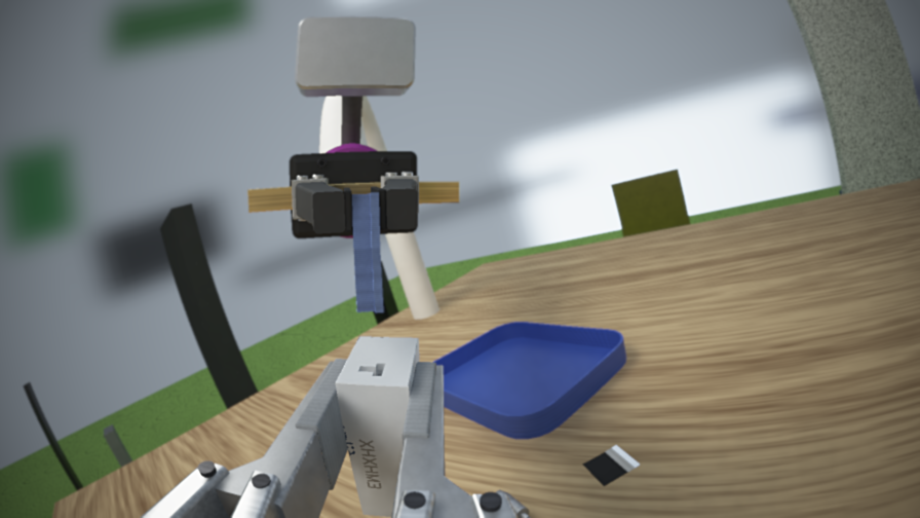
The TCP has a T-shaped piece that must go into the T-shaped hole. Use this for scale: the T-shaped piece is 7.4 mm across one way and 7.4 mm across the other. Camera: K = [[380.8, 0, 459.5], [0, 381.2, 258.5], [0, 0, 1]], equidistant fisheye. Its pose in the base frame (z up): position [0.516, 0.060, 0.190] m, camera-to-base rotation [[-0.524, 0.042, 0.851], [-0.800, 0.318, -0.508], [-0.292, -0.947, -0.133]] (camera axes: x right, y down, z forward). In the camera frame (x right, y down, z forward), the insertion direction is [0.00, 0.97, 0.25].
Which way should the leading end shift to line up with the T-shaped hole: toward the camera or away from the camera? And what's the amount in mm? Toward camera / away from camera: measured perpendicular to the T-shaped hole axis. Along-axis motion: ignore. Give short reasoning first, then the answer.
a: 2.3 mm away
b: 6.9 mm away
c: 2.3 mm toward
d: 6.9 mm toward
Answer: Leading end at [369, 310], T-shaped hole at [371, 369]
Gap along the axis ≈ 20.9 mm
Pushed straight in, it lands at [375, 372]
Its miss has a component of 3.7 px toward the camera
Scale that way ≈ 1.62 px/mm
Offset = 3.7 / 1.62 = 2.3 mm
Answer: a
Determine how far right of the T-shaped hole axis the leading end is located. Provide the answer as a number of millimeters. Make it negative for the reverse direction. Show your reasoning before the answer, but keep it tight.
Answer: Leading end at [369, 310], T-shaped hole at [371, 369]
Gap along the axis ≈ 20.9 mm
Pushed straight in, it lands at [375, 372]
Its miss has a component of 3.8 px right
Scale that way ≈ 3.17 px/mm
Offset = 3.8 / 3.17 = 1.2 mm
Answer: 1.2
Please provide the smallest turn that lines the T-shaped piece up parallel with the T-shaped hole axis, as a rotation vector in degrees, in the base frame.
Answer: [-4, -10, -3]
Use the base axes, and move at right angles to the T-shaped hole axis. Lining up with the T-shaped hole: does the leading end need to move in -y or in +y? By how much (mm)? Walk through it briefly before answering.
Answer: Move right ≈ -1.2 mm, along [-0.30, -0.92, -0.26]
Move away from the camera ≈ 2.3 mm, along [0.92, -0.35, 0.18]
y: -1.2 × -0.92 + 2.3 × -0.35 = 0.3 mm
Answer: +y, 0.3 mm
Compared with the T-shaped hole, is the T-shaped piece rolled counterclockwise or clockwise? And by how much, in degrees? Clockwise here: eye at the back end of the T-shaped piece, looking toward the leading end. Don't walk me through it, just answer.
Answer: counterclockwise, 17°
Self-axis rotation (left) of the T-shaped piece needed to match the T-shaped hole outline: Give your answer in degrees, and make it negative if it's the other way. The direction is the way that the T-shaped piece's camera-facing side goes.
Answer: 17
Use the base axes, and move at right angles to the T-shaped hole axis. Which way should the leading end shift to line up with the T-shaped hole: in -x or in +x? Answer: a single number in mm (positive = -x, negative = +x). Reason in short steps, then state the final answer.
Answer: Move right ≈ -1.2 mm, along [-0.30, -0.92, -0.26]
Move away from the camera ≈ 2.3 mm, along [0.92, -0.35, 0.18]
x: -1.2 × -0.3 + 2.3 × 0.92 = 2.5 mm
Answer: -2.5
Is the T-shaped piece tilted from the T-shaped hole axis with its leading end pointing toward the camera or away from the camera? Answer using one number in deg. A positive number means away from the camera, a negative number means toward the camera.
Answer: -11
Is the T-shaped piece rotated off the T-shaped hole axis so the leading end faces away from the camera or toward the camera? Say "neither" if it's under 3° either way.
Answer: toward
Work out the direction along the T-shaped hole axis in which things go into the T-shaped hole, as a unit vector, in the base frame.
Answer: [0.26, 0.18, -0.95]
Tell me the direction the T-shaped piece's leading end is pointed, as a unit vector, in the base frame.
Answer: [0.08, 0.26, -0.96]
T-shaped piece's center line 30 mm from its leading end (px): [365, 206]
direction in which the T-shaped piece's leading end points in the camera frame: [0.03, 1.00, 0.06]
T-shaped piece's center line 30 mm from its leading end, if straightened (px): [363, 206]
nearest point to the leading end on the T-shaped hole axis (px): [365, 308]
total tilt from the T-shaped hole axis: 11°
